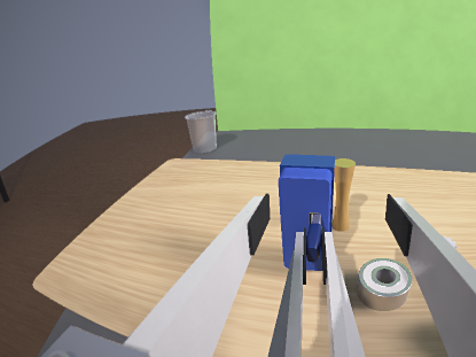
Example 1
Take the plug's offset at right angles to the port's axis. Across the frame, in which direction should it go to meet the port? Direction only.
left

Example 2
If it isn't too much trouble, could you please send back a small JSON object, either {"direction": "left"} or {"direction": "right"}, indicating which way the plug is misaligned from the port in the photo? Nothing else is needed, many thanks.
{"direction": "right"}

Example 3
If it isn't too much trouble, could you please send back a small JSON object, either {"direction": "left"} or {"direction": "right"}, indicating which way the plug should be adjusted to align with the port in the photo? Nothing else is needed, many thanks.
{"direction": "left"}
